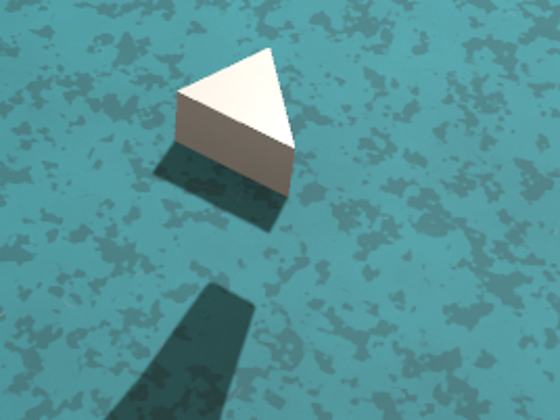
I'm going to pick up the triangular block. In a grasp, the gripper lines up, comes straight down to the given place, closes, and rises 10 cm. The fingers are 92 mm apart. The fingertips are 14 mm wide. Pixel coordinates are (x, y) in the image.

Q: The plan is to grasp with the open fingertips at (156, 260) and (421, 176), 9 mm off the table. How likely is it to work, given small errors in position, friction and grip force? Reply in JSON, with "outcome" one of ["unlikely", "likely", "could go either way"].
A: {"outcome": "unlikely"}
